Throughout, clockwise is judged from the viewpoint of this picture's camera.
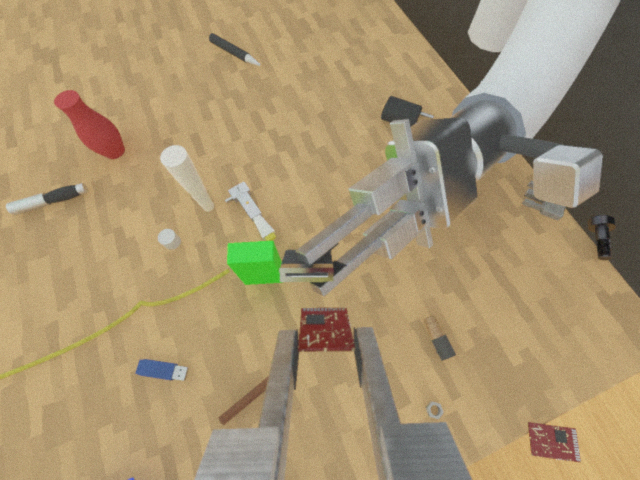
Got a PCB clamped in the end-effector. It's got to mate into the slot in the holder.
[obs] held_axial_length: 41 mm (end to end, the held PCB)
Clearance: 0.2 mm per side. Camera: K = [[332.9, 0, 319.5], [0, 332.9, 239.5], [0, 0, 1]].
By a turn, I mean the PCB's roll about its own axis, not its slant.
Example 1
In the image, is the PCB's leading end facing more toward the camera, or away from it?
away
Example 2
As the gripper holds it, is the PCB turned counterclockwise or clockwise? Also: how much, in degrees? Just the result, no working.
clockwise, 2°
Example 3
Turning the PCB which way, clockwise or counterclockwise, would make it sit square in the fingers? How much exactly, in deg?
counterclockwise, 2°
